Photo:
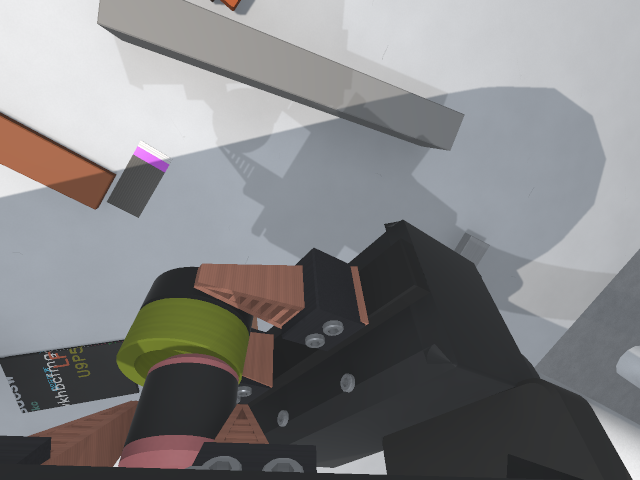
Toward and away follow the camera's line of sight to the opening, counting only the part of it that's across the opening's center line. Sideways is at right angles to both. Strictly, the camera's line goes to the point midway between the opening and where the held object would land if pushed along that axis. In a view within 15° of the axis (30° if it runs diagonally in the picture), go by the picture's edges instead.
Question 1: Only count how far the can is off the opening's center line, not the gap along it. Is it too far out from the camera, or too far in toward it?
Too far in toward the camera, 4.2 mm.
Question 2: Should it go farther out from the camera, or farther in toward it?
Farther out from the camera, 4.2 mm.
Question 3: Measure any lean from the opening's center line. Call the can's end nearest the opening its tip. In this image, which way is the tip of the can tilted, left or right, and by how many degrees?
Left, 5 degrees
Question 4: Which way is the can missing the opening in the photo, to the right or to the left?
It's missing it to the right.
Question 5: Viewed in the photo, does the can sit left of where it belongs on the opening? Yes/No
No
